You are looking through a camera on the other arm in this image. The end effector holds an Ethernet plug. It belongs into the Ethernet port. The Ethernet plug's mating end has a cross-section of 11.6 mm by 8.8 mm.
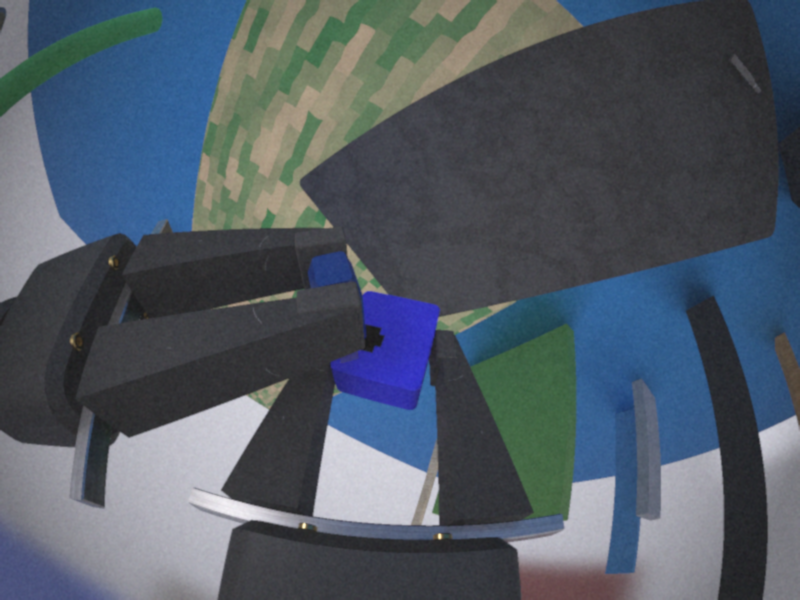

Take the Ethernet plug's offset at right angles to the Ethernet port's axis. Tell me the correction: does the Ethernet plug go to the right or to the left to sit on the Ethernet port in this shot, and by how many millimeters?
To the right, 9 millimeters

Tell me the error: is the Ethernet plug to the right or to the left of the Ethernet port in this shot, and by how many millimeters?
To the left, 9 millimeters

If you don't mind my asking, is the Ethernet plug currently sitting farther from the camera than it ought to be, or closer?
closer

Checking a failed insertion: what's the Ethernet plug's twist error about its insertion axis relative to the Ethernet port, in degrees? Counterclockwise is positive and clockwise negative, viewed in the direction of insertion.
34°

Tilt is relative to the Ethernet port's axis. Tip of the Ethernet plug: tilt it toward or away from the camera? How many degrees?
Toward, 2°

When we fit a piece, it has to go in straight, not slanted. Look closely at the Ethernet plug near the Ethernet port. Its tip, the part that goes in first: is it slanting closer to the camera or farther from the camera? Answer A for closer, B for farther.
B
